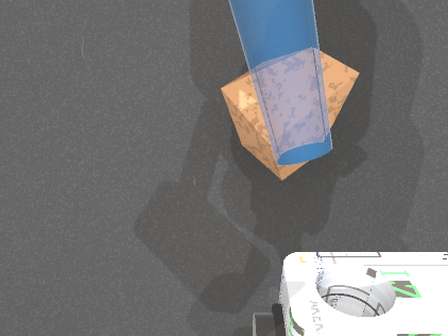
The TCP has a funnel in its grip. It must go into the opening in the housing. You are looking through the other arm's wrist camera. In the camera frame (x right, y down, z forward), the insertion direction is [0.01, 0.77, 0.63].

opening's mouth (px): [354, 287]
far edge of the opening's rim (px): [357, 263]
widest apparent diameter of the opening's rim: 82 px
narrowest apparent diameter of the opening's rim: 51 px
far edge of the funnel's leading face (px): [309, 147]
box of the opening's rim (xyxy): [315, 262, 395, 317]
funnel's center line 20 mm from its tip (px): [276, 26]
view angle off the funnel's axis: 77°
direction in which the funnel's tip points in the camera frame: [0.30, 0.86, 0.41]
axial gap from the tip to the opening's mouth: 26 mm
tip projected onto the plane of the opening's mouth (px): [288, 266]
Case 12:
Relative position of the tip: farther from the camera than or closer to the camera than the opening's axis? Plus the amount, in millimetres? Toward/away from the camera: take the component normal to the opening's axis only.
farther, 2 mm
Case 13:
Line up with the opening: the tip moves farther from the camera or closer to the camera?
closer
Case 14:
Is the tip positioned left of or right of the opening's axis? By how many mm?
left, 14 mm
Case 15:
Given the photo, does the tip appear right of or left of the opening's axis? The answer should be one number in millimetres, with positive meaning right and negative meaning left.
-14
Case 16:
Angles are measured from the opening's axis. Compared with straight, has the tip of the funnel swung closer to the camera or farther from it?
closer
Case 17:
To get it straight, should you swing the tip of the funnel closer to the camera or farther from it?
farther
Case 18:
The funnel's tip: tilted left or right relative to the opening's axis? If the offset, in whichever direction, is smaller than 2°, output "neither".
right
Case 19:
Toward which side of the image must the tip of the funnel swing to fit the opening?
Left
